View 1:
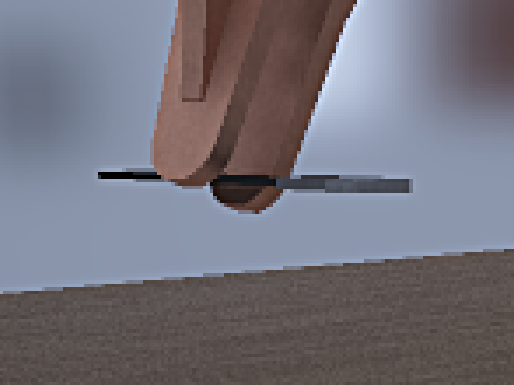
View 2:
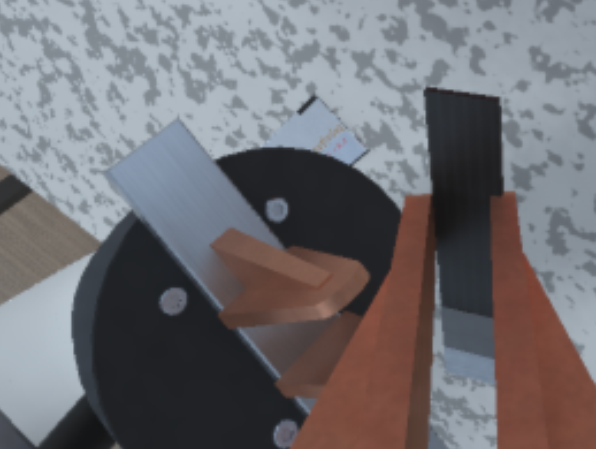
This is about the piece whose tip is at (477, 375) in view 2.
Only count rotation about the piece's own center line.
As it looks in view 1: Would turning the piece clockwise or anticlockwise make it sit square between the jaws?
Clockwise
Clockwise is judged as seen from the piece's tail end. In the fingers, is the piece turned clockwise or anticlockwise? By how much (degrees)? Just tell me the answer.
19° clockwise
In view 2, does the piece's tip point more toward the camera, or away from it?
Away
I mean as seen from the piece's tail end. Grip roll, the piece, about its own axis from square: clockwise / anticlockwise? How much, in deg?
19° clockwise
